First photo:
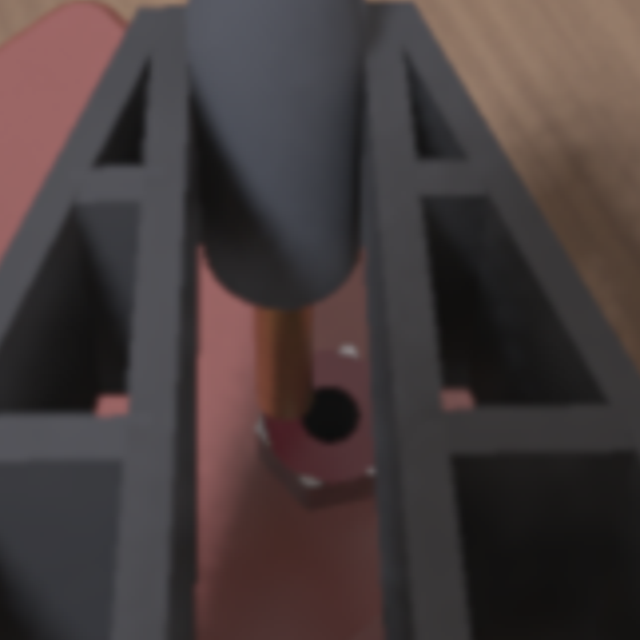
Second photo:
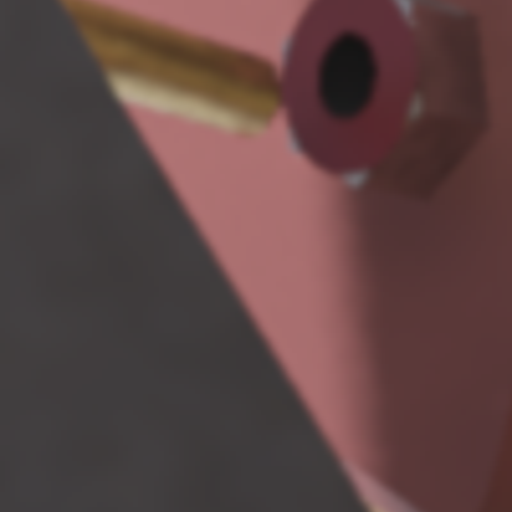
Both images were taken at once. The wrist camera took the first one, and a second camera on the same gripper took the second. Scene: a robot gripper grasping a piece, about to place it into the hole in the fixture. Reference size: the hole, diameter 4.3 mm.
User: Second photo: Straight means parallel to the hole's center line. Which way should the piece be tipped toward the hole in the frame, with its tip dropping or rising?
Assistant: rising
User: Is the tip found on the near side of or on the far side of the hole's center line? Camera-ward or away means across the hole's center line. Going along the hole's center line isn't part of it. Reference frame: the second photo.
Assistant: far side
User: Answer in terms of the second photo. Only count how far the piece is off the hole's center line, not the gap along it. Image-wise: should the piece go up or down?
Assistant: Up
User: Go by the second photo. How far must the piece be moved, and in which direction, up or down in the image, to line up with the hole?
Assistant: 2.0 mm up
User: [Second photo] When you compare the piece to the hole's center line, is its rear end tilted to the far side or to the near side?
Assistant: far side
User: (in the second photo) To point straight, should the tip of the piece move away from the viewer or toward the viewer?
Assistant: away
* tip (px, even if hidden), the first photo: [284, 398]
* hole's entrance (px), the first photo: [329, 414]
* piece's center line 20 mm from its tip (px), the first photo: [281, 222]
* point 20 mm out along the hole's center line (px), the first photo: [334, 275]
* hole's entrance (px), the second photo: [347, 76]
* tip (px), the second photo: [264, 99]
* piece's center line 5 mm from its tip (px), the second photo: [179, 72]
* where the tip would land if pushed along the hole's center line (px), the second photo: [308, 109]
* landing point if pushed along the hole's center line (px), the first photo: [285, 415]
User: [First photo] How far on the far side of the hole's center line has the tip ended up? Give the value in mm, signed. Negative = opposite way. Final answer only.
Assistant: -0.1
